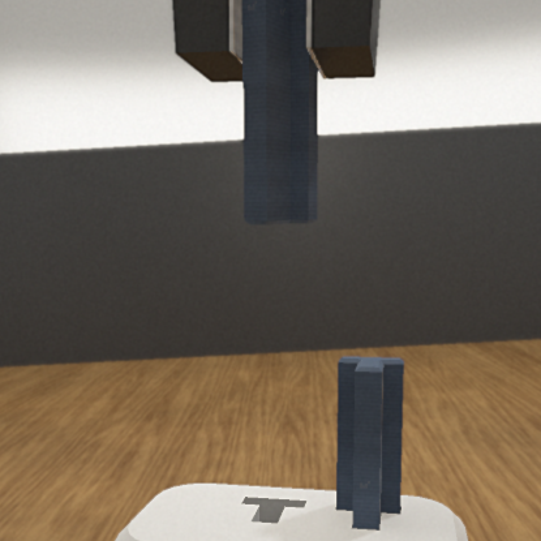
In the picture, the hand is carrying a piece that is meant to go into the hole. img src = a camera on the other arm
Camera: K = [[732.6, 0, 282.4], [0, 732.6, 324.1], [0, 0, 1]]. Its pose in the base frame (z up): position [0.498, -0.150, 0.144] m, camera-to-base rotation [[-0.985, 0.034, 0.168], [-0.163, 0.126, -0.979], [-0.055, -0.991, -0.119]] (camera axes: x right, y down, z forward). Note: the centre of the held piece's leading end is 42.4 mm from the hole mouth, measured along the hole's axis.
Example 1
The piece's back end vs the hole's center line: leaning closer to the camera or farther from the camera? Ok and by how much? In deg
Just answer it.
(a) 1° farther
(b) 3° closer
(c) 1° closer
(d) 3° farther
b

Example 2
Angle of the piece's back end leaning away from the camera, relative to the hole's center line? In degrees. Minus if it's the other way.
-3

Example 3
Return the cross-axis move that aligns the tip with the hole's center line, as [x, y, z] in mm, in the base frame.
[0.1, 0.9, 0.0]

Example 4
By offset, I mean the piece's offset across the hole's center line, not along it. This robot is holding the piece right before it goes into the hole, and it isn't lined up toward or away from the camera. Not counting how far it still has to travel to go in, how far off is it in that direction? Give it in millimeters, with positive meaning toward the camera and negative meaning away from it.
-1 mm

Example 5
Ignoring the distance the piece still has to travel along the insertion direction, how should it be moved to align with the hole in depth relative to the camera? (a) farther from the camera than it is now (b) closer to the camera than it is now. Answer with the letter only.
b

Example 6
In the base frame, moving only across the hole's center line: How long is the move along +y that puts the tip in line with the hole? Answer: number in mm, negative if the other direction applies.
1

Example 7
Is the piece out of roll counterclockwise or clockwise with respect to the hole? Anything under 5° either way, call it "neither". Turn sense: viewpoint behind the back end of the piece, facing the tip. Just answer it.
clockwise

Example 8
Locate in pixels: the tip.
(272, 223)

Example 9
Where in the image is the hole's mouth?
(270, 510)

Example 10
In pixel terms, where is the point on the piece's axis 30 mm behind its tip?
(272, 2)

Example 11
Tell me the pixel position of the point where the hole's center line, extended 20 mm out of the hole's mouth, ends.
(270, 378)

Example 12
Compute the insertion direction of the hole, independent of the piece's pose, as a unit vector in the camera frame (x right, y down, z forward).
[0.00, 0.99, 0.12]

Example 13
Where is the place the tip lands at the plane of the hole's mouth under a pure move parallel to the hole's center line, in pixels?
(272, 508)

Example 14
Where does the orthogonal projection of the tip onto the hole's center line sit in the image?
(270, 223)
